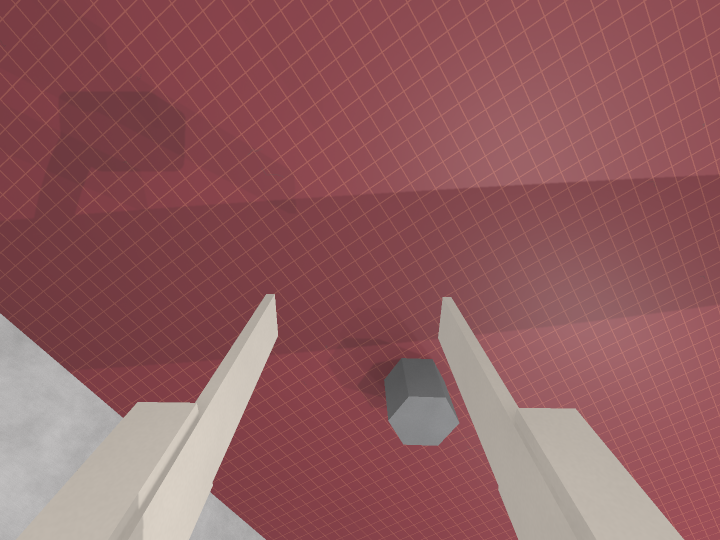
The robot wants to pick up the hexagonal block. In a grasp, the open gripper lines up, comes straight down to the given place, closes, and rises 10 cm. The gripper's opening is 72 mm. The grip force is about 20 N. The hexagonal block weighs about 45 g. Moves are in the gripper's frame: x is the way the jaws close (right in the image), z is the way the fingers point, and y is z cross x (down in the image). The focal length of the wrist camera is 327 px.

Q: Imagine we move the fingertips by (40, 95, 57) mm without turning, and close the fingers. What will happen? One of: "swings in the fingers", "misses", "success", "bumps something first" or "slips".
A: success

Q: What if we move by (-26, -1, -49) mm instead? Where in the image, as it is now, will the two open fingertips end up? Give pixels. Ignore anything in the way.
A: (148, 388) and (389, 392)

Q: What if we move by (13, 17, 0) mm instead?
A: (308, 347) and (465, 350)
